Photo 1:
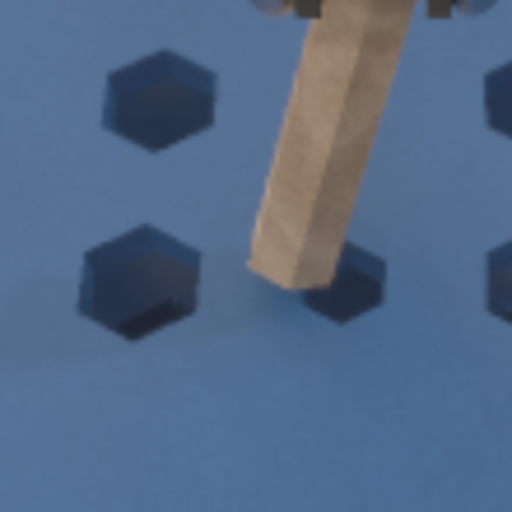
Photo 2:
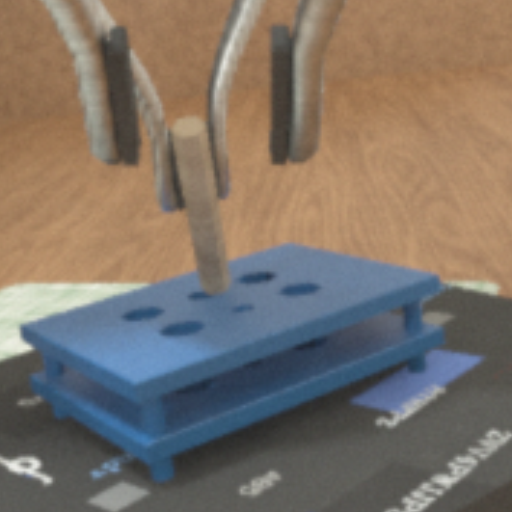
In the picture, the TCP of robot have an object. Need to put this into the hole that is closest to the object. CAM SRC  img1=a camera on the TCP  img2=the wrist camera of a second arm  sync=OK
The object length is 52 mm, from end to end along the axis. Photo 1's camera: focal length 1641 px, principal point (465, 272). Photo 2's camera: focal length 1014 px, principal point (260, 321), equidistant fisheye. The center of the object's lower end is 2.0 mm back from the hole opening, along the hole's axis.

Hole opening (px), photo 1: (342, 281)
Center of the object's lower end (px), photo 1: (290, 263)
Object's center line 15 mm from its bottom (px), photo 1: (332, 116)
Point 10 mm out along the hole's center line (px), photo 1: (334, 223)
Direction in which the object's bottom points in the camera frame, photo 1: [-0.29, 0.79, 0.54]
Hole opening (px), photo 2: (201, 295)
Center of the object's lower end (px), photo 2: (215, 284)
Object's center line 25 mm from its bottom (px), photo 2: (203, 214)
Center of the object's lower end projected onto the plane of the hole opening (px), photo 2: (216, 291)
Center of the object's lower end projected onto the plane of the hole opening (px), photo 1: (292, 274)

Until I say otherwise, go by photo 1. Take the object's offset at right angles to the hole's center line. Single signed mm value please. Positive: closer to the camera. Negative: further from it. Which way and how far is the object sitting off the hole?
-1.5

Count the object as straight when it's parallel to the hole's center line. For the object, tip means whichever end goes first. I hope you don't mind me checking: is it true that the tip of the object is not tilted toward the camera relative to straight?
No

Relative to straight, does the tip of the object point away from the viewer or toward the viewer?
toward

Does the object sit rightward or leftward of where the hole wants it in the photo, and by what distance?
Leftward, 4.2 mm

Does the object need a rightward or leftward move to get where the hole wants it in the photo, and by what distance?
Rightward, 4.2 mm

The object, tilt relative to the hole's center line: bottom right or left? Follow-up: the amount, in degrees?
21° left

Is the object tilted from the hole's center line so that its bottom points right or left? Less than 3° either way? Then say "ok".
Left

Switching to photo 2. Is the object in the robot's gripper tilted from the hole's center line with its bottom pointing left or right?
Right

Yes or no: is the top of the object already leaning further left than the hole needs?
yes
